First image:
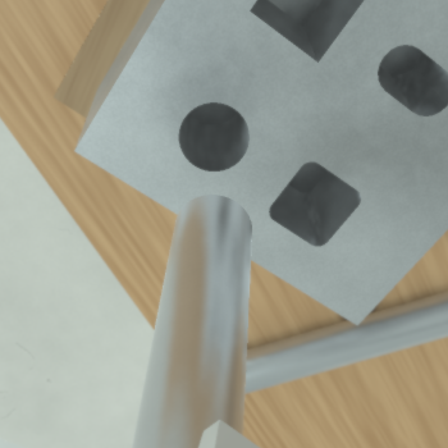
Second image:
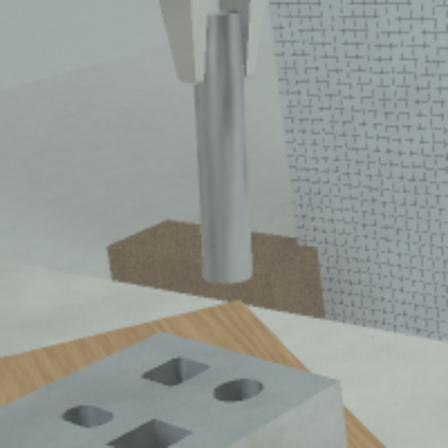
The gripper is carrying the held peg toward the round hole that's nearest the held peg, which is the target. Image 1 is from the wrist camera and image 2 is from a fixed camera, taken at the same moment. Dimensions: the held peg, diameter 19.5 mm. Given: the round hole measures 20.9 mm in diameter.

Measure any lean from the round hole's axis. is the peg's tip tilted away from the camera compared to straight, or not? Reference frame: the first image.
no

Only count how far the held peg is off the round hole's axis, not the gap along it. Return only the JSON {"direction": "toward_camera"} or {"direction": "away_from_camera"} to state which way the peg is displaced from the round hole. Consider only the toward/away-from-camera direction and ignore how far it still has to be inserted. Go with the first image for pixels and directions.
{"direction": "away_from_camera"}

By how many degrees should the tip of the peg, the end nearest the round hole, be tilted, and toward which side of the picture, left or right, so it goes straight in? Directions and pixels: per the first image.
3.9° to the left

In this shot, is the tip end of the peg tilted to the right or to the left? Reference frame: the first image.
It's tilted to the right.

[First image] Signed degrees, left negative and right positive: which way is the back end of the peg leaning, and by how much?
-3.9°
